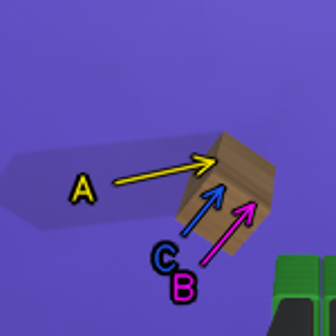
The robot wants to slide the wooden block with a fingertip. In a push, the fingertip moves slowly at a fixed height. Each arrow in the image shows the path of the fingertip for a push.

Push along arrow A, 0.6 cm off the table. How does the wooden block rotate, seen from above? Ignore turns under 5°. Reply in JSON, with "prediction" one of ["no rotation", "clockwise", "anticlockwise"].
{"prediction": "clockwise"}
